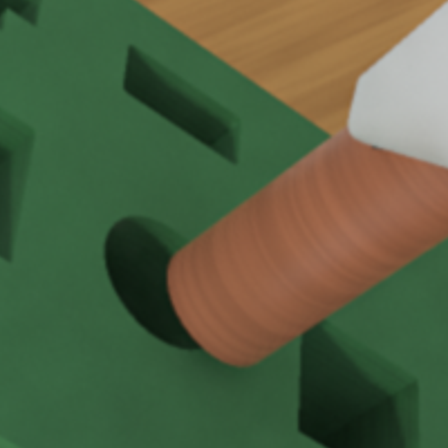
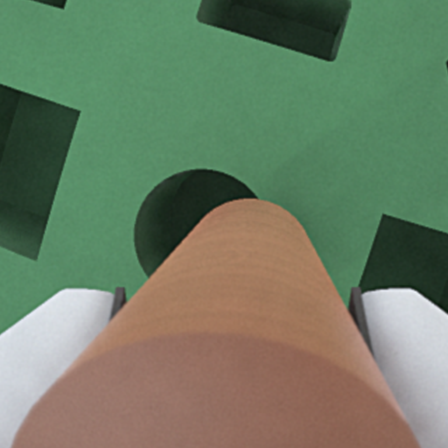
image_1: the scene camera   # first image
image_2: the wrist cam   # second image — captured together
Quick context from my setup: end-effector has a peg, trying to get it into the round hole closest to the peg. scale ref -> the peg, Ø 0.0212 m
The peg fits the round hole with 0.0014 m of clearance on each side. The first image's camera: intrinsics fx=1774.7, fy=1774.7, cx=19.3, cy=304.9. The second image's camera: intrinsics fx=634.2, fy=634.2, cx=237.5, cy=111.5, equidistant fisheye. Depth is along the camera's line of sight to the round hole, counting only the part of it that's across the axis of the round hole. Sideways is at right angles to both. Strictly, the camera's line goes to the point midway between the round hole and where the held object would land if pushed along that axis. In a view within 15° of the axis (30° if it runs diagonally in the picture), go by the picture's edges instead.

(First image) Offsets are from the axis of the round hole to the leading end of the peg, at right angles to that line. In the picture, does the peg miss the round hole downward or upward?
It misses downward in the picture.
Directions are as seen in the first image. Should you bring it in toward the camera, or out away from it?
In toward the camera
